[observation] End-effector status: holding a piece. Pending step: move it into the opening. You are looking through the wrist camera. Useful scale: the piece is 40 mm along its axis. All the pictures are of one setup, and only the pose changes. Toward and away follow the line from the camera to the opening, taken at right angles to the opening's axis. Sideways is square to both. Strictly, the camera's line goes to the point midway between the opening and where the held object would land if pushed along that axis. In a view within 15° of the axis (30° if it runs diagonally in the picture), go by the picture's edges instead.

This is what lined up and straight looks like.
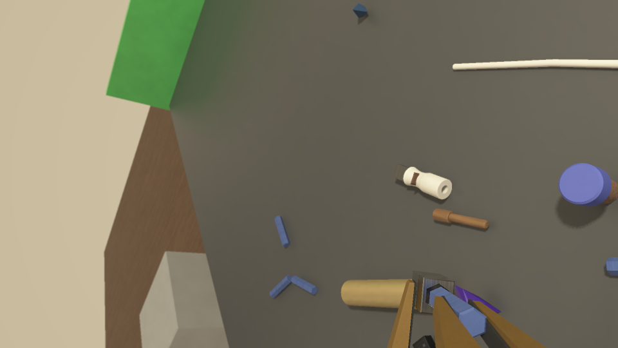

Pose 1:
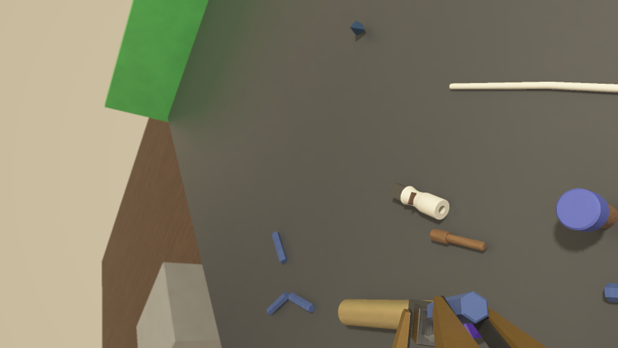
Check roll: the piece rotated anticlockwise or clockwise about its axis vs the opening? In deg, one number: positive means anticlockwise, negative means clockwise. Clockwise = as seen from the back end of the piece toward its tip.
+3

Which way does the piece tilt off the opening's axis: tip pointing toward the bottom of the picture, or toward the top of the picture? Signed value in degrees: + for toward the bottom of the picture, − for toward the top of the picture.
+13

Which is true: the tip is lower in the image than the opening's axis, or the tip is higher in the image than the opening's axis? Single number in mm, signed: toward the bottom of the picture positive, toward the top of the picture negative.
-6.8

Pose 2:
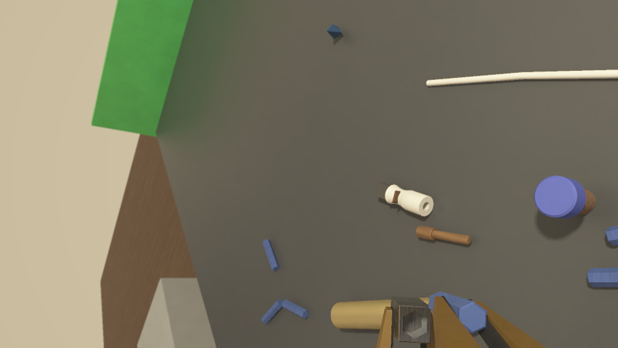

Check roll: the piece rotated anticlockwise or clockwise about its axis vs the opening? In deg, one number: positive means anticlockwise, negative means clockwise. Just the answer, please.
-4

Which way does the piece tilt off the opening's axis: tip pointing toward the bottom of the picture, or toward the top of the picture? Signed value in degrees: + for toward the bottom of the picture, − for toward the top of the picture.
+3

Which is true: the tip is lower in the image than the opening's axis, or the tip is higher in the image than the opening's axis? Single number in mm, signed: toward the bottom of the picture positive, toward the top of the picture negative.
-8.1

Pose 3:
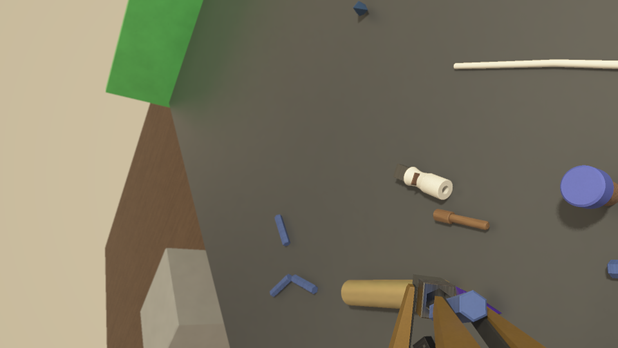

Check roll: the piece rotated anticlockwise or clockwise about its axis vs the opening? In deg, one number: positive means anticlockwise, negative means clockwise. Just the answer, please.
0

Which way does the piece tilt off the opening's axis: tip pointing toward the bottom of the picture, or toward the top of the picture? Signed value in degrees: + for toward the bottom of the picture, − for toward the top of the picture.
+15

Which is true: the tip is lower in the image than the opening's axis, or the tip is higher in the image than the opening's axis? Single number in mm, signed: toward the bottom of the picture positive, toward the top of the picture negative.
+3.6

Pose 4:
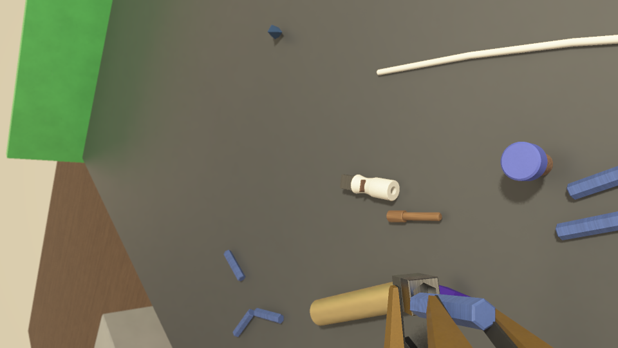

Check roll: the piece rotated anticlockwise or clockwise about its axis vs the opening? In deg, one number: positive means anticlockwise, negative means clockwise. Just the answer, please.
-12

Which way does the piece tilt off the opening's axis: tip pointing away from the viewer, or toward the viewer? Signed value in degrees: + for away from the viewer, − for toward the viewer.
-8

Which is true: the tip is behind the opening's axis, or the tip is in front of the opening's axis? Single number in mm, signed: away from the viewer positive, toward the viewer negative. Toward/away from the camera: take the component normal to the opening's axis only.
-2.4

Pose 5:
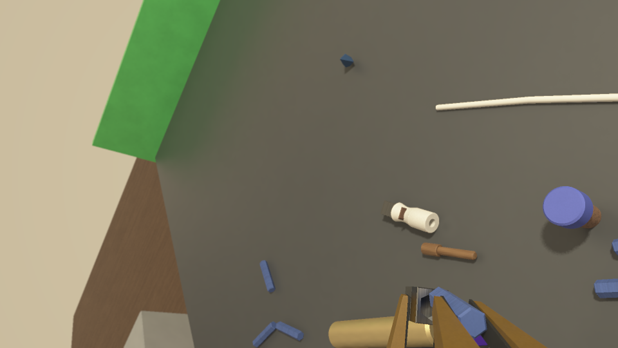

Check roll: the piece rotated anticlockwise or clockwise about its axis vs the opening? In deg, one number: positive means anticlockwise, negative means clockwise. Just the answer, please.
+12

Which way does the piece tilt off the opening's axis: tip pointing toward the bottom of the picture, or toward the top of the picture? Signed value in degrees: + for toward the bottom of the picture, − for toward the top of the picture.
-8

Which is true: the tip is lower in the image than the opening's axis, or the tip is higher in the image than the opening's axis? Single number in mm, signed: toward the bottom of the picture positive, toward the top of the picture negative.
-3.2

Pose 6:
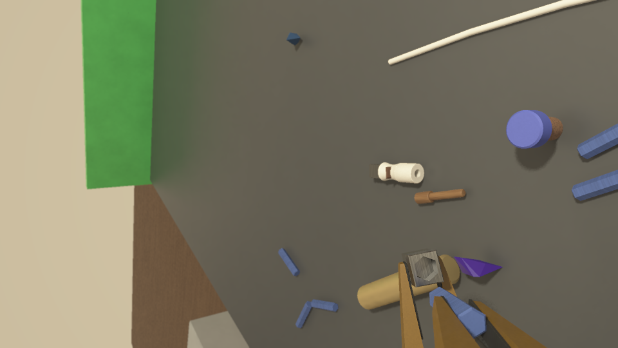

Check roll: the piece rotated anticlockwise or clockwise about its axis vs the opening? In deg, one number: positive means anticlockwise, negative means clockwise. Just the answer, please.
-11

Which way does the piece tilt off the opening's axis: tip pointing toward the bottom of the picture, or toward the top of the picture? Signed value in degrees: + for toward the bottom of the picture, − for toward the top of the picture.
-2

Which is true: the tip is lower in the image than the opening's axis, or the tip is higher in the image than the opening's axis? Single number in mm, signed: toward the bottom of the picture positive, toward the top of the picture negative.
+10.2
